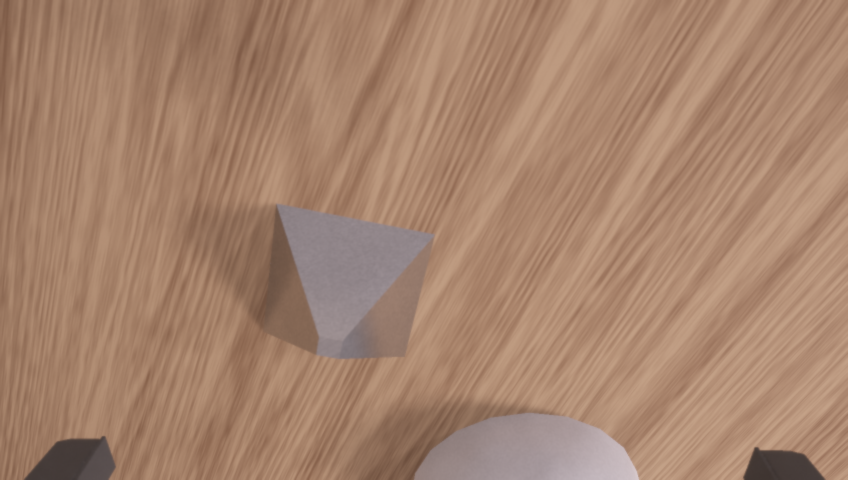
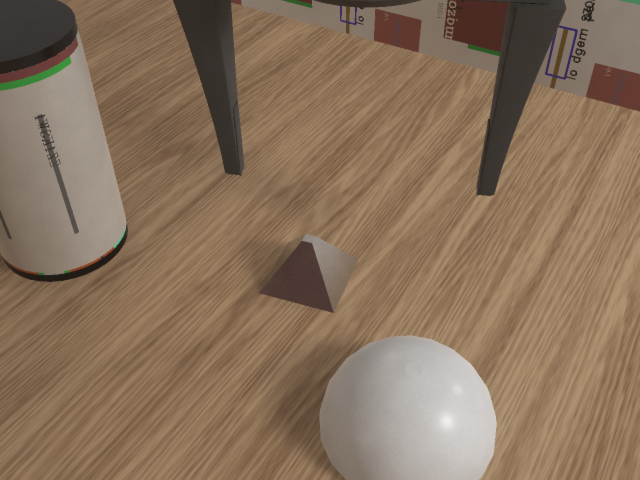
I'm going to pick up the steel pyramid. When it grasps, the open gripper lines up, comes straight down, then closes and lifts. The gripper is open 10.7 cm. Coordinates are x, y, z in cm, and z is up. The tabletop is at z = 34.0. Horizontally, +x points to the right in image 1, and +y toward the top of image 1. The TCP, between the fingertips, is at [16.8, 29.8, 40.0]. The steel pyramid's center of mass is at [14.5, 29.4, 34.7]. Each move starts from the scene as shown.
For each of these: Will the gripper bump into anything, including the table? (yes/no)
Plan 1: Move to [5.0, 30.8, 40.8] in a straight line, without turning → yes
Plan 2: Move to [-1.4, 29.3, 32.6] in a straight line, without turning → yes
